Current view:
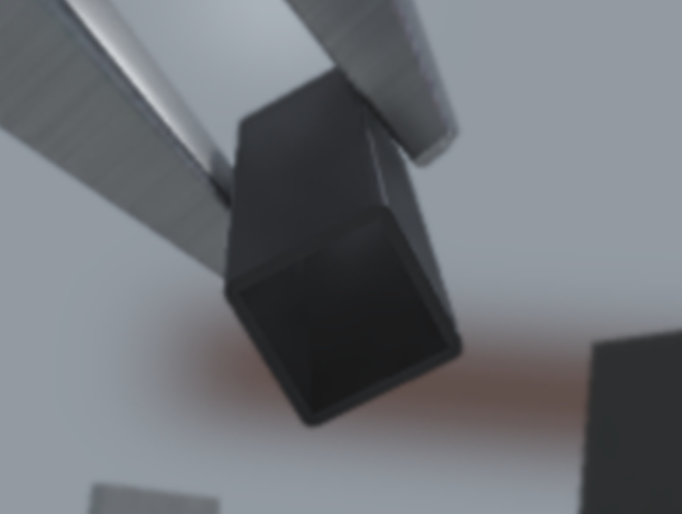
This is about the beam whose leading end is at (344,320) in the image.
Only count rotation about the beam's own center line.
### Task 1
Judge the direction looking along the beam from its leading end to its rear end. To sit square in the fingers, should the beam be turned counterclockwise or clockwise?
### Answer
counterclockwise
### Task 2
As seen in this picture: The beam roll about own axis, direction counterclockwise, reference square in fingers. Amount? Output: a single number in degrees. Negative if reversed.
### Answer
-11
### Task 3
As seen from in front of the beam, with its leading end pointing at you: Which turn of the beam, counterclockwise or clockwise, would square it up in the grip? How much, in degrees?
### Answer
11 degrees counterclockwise
